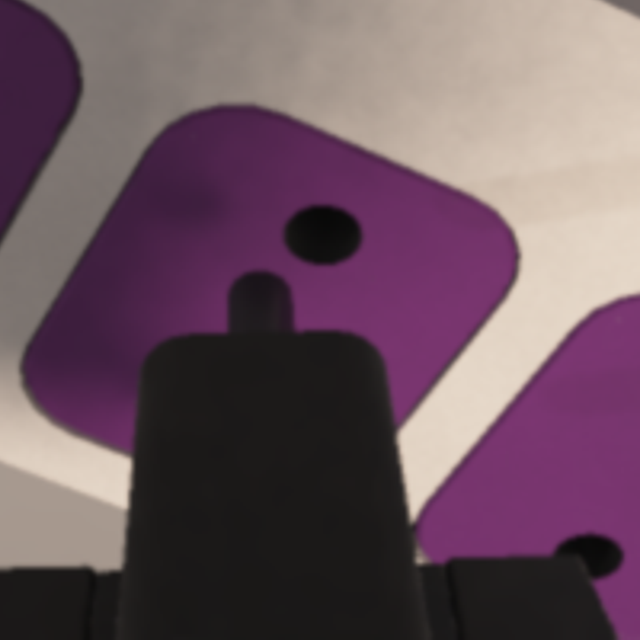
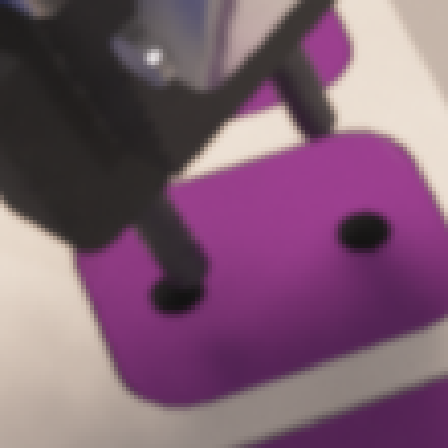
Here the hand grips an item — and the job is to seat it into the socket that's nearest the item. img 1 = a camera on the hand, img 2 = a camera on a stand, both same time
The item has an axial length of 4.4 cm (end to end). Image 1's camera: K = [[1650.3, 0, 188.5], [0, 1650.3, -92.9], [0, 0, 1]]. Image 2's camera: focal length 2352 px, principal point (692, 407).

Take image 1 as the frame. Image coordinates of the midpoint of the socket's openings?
(261, 323)
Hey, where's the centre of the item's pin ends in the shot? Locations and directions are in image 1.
(264, 417)
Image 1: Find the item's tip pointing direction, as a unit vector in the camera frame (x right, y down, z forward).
[0.02, -0.31, 0.95]
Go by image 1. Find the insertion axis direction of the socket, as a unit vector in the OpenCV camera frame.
[0.07, -0.50, 0.86]
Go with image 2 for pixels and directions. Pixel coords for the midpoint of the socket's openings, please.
(271, 262)
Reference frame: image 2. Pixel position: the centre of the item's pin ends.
(254, 197)
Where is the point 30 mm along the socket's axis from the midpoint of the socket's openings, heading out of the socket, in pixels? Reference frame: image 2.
(222, 36)
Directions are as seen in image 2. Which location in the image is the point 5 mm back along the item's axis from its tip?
(237, 166)
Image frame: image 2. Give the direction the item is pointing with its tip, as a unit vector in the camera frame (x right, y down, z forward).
[0.17, 0.49, 0.86]
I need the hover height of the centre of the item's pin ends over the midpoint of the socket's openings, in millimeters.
8.9 mm
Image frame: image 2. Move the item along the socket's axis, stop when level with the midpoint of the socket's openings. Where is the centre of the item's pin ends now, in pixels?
(268, 259)
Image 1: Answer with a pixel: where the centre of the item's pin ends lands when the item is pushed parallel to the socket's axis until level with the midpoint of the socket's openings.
(267, 323)
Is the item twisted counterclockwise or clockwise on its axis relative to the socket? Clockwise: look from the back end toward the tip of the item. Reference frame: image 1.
counterclockwise
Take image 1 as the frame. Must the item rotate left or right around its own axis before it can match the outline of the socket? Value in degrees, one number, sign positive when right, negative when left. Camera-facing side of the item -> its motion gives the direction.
29
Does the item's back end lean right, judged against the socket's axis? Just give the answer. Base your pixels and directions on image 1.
yes
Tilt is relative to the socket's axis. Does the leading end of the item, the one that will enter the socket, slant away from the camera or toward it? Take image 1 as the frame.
away
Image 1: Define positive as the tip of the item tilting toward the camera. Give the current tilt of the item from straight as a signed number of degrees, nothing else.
-12
